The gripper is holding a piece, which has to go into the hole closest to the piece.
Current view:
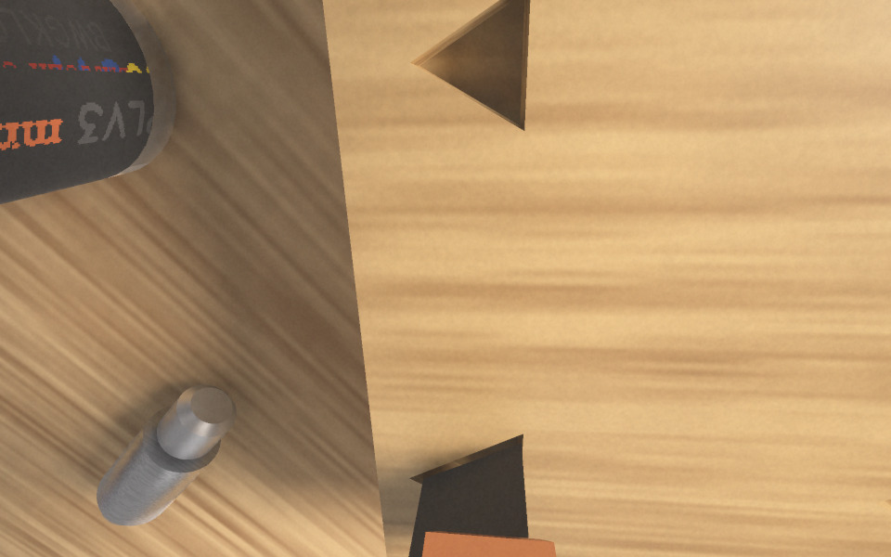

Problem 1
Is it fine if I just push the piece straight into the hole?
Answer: Yes. It's lined up and straight, so slide it straight in.
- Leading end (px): (486, 484)
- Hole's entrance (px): (482, 482)
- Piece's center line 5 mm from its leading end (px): (485, 512)
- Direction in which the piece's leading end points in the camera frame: [0.11, -0.36, 0.93]
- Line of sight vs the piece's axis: 47 degrees

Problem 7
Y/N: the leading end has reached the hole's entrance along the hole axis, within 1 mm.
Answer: Yes
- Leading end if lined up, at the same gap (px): (482, 484)
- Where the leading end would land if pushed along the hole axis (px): (486, 482)
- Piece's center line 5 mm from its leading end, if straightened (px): (486, 513)
